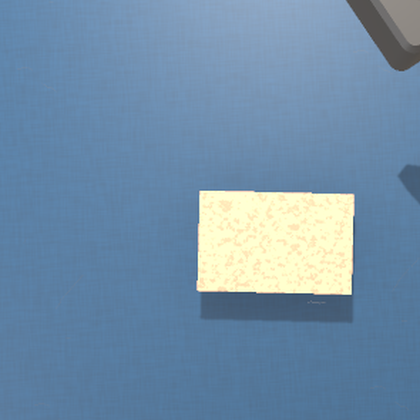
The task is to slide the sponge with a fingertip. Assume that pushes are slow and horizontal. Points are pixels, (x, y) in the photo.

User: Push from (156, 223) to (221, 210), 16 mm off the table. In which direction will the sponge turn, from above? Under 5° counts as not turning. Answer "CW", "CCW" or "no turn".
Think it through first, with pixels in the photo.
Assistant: In the photo, it goes mostly right.
The center of mass is at (276, 241).
The push's line passes above the center of mass.
Pushing right, above the center of mass, turns it clockwise.
Answer: CW
